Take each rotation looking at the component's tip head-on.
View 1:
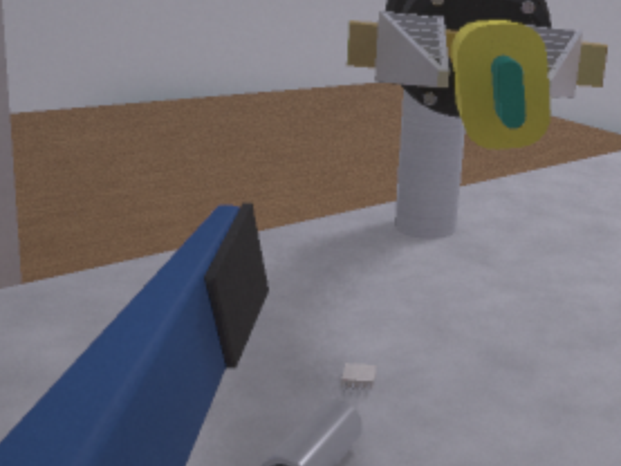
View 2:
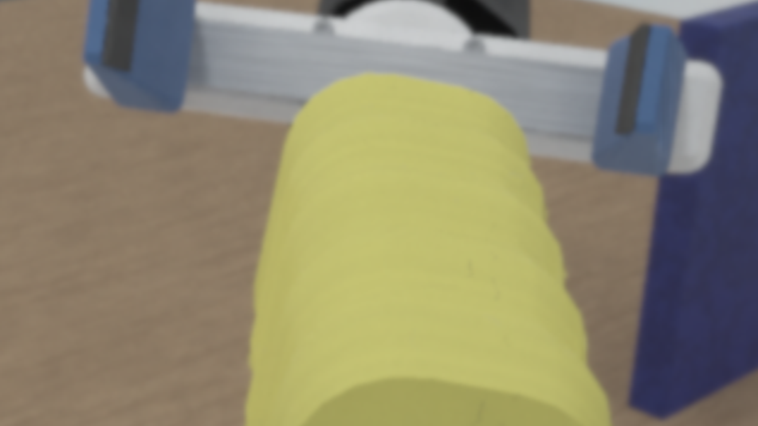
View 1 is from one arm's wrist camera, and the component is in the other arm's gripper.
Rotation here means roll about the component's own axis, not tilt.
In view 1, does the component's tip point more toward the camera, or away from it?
toward
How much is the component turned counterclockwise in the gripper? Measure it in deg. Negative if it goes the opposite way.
10
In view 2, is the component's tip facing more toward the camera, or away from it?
away
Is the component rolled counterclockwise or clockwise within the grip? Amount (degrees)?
counterclockwise, 10 deg
